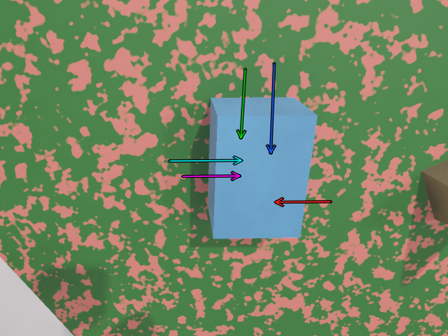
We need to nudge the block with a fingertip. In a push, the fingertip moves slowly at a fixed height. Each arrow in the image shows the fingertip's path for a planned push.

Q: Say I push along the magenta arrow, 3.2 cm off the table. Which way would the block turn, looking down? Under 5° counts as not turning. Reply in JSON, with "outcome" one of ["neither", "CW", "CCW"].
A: {"outcome": "neither"}
